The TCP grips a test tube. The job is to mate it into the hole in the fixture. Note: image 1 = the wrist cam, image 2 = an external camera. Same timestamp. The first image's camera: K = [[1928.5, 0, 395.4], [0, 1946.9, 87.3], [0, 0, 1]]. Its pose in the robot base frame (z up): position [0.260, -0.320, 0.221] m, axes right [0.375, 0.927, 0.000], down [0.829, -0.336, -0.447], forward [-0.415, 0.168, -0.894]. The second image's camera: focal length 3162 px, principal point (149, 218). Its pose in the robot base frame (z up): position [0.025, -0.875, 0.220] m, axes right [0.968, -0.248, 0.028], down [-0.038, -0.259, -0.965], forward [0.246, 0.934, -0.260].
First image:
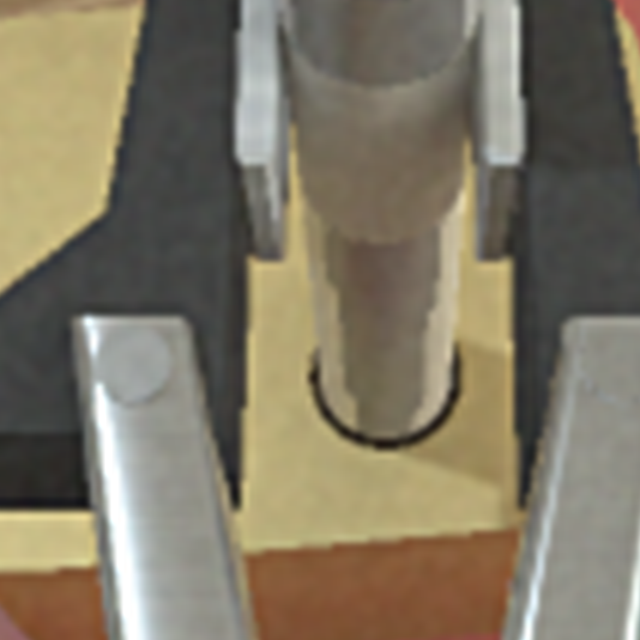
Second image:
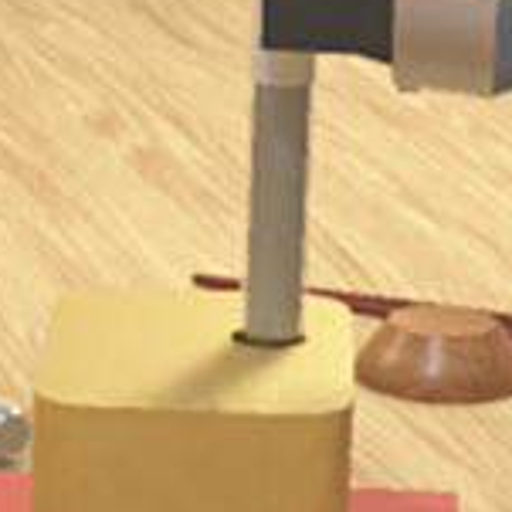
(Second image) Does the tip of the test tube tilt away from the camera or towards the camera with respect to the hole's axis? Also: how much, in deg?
0.0 deg
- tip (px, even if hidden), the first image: (385, 377)
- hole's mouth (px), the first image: (385, 374)
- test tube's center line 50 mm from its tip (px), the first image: (382, 172)
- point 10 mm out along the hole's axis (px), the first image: (385, 341)
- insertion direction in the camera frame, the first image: [0.00, 0.45, 0.89]
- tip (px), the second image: (272, 332)
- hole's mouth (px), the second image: (268, 337)
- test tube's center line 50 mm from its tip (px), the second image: (282, 87)
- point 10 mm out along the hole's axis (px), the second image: (270, 289)
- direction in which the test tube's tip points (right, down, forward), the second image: [-0.03, 0.97, 0.26]
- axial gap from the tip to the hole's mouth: 0.11 cm
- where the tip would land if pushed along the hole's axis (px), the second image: (272, 337)
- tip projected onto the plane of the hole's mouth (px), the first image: (385, 381)
